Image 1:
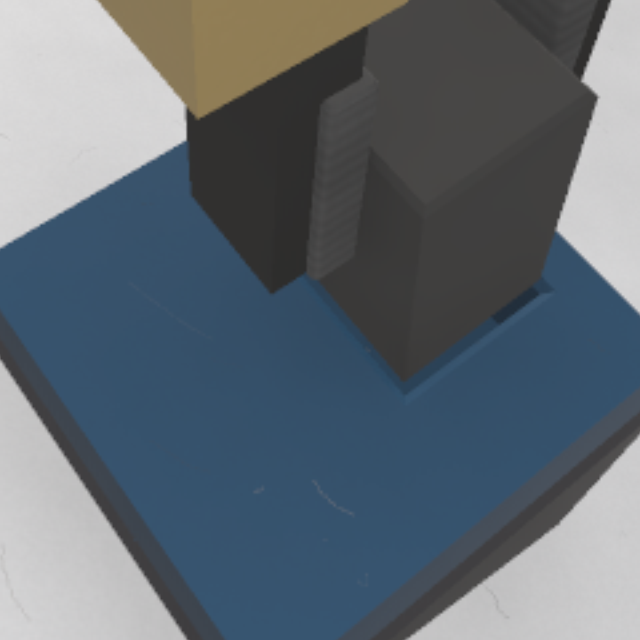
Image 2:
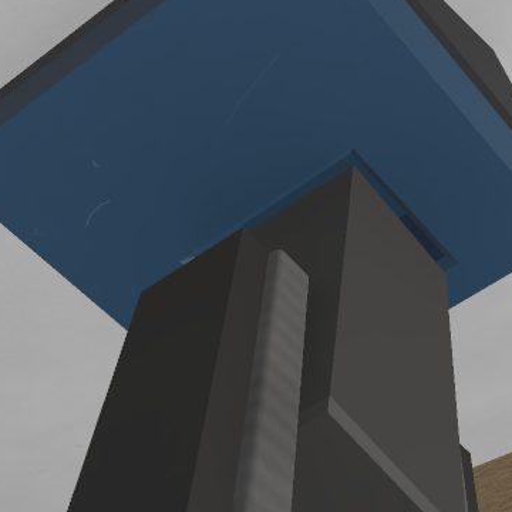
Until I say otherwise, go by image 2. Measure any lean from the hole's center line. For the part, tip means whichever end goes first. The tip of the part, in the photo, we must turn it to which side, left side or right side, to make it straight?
left
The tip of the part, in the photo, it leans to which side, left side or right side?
right
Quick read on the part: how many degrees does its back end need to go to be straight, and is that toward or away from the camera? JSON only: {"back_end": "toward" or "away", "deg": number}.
{"back_end": "away", "deg": 4}
